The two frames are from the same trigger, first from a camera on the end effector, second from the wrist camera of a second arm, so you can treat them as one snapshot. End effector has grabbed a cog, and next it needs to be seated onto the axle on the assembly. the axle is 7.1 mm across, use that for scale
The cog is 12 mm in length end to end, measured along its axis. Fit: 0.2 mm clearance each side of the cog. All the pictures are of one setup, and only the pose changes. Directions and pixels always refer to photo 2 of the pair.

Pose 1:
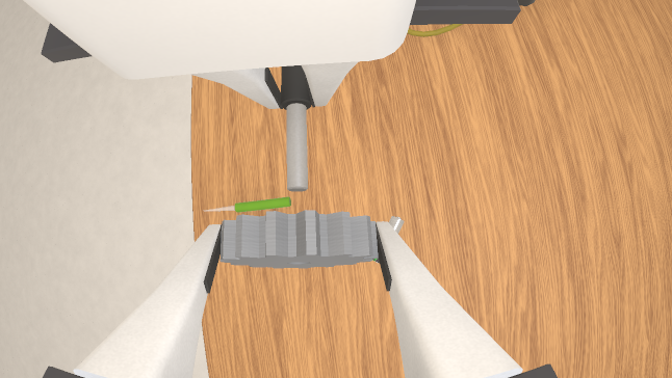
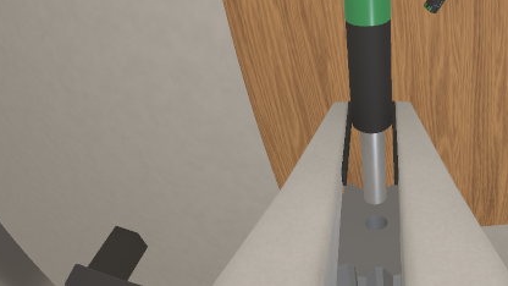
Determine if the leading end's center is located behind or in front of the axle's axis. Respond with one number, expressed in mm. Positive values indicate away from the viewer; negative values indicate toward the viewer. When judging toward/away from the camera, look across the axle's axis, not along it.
0

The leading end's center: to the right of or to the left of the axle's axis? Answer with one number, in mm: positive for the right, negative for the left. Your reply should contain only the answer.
0

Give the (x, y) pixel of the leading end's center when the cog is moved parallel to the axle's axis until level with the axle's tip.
(375,198)

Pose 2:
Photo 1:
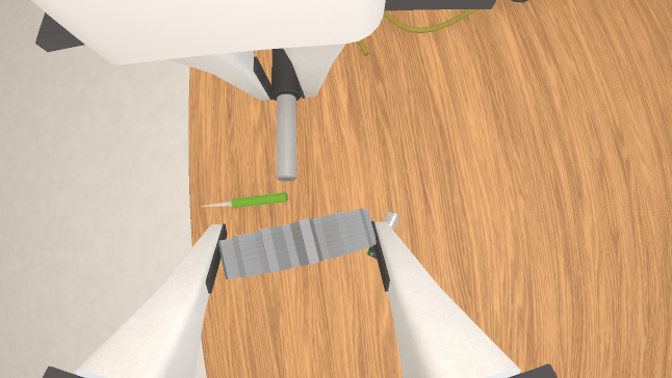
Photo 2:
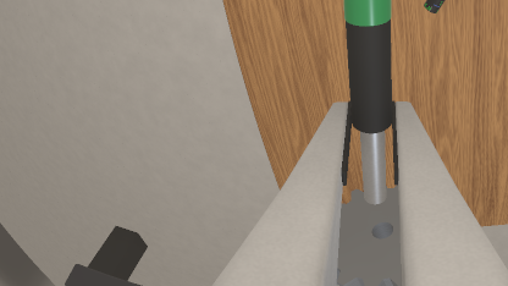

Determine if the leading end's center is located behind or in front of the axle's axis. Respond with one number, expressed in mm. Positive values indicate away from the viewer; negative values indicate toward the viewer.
0

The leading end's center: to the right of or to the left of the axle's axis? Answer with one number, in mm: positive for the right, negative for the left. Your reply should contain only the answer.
+2

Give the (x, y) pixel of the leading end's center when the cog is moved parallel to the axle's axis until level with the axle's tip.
(381,198)

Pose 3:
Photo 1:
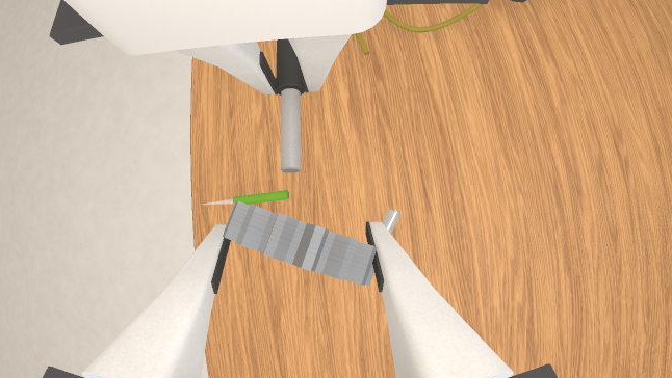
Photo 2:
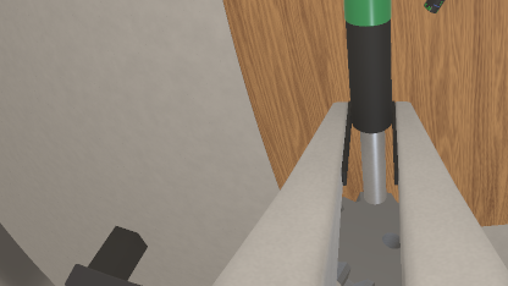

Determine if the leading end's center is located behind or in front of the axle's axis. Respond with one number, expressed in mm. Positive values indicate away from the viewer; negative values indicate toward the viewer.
-3

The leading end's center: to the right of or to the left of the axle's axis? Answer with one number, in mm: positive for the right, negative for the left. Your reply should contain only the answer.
+5

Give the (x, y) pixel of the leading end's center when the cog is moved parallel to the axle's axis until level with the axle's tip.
(392,202)

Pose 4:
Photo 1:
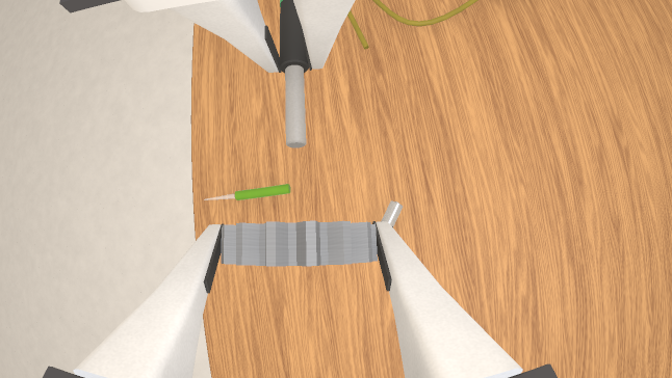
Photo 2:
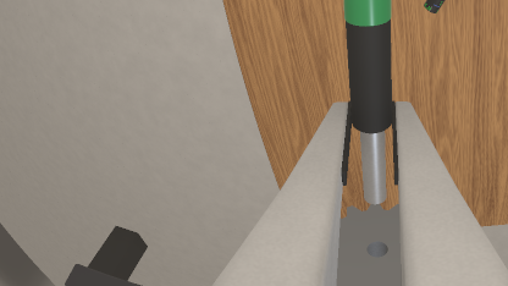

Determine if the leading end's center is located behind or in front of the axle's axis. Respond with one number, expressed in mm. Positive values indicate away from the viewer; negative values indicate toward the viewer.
0

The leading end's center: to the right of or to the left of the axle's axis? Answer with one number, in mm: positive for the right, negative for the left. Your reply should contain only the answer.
0

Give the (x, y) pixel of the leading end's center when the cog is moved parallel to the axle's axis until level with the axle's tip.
(375,197)

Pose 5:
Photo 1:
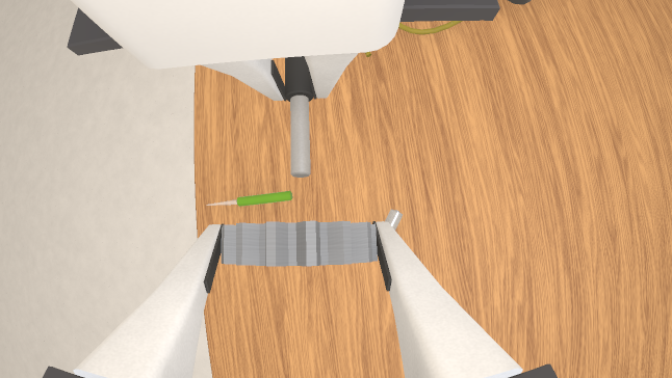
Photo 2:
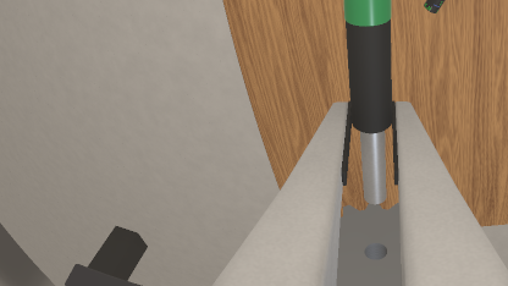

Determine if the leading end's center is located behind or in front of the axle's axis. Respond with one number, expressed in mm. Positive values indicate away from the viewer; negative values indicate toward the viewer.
-8

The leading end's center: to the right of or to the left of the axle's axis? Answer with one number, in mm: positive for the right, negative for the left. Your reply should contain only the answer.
-1

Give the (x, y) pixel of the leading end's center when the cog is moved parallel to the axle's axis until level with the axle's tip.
(374,215)
